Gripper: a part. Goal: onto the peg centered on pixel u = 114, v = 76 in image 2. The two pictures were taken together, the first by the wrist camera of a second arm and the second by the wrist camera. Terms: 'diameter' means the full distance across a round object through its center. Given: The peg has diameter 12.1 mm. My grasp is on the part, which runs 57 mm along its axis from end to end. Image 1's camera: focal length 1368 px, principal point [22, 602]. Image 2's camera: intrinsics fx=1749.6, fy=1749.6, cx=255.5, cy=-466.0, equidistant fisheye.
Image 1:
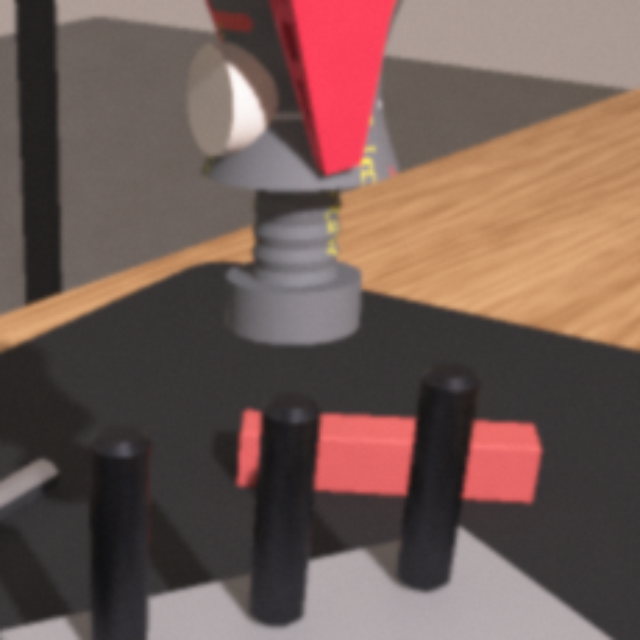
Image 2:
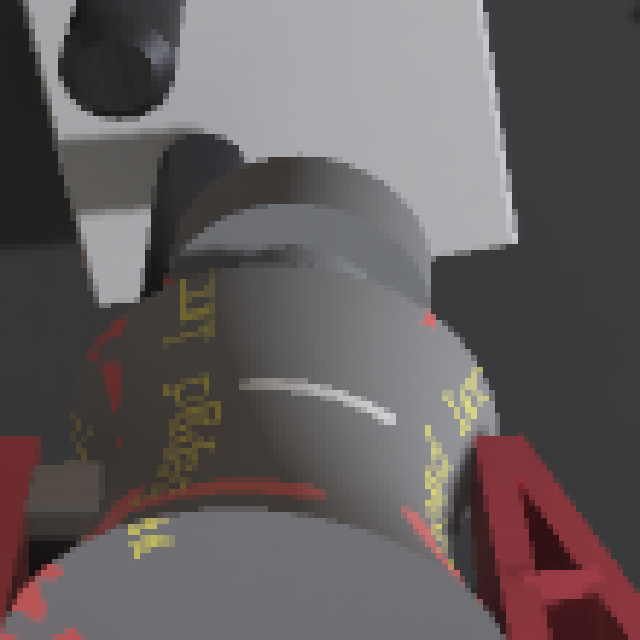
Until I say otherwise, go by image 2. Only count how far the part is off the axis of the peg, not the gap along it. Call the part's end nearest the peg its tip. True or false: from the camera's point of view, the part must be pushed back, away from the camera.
False

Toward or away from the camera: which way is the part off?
Away from the camera

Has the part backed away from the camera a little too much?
Yes

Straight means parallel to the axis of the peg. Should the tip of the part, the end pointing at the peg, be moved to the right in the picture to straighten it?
No

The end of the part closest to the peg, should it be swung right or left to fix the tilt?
It should be swung left.

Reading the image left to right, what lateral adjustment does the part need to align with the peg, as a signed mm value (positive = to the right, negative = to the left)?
-19.4 mm

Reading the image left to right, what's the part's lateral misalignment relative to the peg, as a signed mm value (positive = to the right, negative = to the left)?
+19.4 mm
